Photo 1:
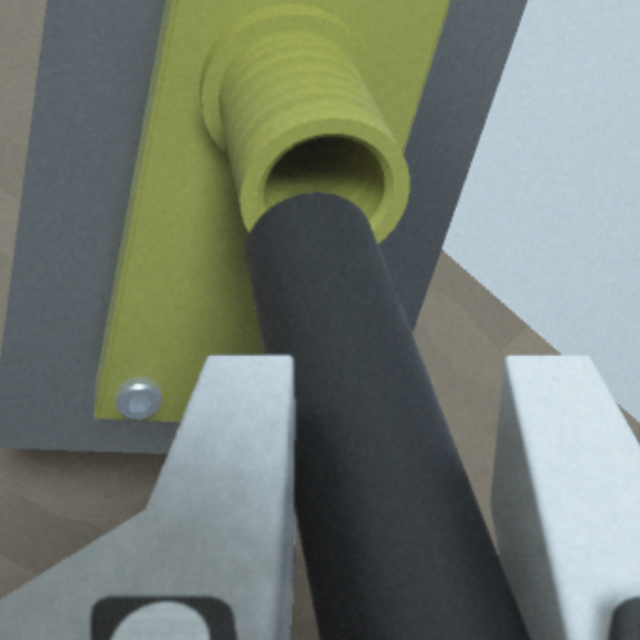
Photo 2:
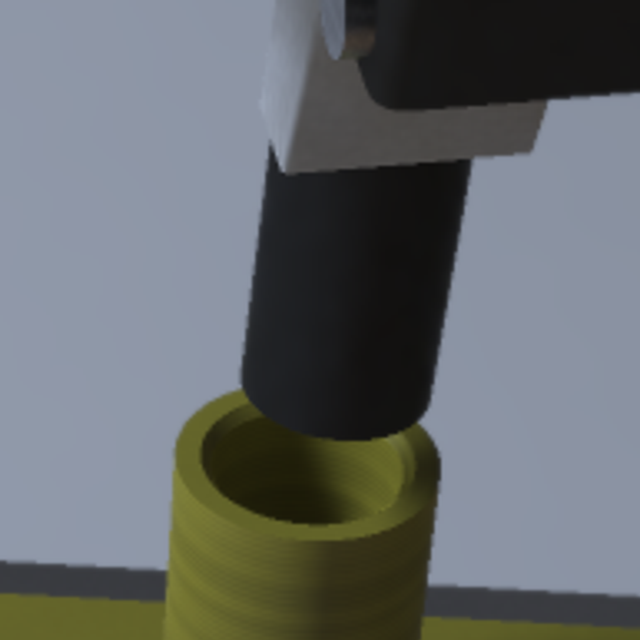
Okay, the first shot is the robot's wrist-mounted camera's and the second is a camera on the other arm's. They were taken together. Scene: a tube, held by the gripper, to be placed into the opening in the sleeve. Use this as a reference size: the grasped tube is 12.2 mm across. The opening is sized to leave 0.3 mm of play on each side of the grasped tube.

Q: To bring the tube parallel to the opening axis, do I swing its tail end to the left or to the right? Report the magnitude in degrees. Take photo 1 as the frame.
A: 1 degree right

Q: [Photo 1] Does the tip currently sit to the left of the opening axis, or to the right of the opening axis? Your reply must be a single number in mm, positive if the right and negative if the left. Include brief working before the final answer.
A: Tip at (309, 246), opening at (326, 194)
Gap along the axis ≈ 8.0 mm
Pushed straight in, it lands at (295, 201)
Its miss has a component of 31.2 px to the left
Scale that way ≈ 9.89 px/mm
Offset = 31.2 / 9.89 = 3.2 mm
=> -3.2

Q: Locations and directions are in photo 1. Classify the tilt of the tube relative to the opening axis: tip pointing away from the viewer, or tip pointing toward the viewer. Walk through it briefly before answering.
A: Tip at (309, 246)
30 mm back along its center line: (385, 509)
If it were straight, that would be at (386, 495)
The difference has a component of 13.7 px away from the viewer
At about 9.99 px/mm, that's 13.7 / 9.99 = 1.4 mm
Its tail end leans asin(1.4 / 30) = 3° that way, so its tip points toward the viewer
=> toward

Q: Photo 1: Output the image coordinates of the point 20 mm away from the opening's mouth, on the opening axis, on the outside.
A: (371, 318)

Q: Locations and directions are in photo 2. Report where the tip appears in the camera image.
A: (335, 384)

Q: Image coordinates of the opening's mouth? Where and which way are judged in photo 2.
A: (308, 458)

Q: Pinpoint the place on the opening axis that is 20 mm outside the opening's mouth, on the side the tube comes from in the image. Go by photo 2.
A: (332, 192)

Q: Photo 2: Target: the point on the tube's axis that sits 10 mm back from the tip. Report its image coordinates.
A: (356, 248)

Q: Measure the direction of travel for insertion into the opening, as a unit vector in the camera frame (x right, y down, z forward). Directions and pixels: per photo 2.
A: [-0.05, 0.71, 0.70]

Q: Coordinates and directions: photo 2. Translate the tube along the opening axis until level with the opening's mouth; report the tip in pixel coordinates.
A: (326, 487)

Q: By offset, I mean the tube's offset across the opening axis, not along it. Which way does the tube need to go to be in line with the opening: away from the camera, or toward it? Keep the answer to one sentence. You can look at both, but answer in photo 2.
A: It needs to go away from the camera.

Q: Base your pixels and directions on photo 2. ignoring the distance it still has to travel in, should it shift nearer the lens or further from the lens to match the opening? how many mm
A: further from the lens, 2.9 mm
